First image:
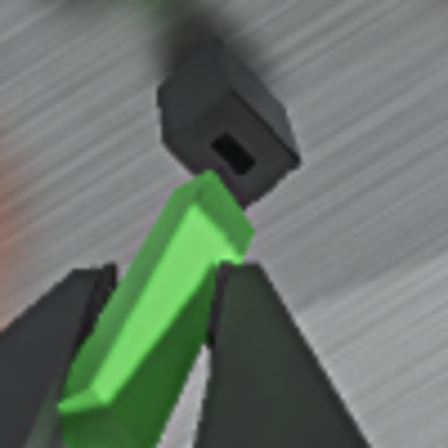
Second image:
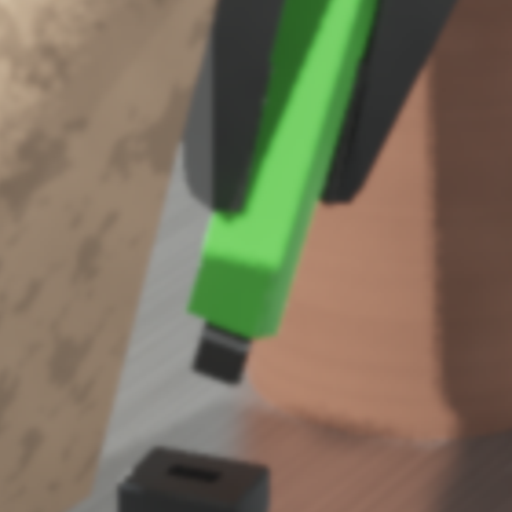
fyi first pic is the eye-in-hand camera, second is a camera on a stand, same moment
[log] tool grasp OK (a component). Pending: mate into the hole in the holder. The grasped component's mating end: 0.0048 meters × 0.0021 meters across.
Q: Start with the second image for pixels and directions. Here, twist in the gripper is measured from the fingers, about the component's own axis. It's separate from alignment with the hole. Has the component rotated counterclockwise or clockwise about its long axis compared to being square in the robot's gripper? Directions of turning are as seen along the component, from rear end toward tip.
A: Counterclockwise
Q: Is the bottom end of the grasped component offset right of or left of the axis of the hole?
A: Right
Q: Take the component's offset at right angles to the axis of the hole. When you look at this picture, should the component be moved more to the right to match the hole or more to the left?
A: left
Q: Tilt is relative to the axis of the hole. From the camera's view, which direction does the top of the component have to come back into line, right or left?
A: Left
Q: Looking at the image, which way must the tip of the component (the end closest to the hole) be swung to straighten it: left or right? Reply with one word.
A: right
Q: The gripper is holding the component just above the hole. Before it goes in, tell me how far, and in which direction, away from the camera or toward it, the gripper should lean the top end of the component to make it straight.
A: 11 degrees, toward the camera
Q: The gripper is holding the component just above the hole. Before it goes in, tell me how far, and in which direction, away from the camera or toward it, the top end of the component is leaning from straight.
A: 11 degrees, away from the camera
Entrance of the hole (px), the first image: (233, 154)
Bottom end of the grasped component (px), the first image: (227, 187)
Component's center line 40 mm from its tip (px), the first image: (108, 418)
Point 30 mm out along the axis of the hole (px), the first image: (263, 289)
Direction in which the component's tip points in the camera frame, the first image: [0.14, -0.40, 0.91]
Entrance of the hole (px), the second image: (194, 473)
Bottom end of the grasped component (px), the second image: (215, 377)
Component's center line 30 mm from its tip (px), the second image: (304, 73)
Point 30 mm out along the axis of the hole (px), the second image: (199, 181)
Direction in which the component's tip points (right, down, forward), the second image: [-0.25, 0.92, 0.30]
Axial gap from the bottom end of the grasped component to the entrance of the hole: 1.02 cm
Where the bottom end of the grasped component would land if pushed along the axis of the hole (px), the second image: (213, 474)
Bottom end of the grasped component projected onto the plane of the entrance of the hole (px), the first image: (218, 146)
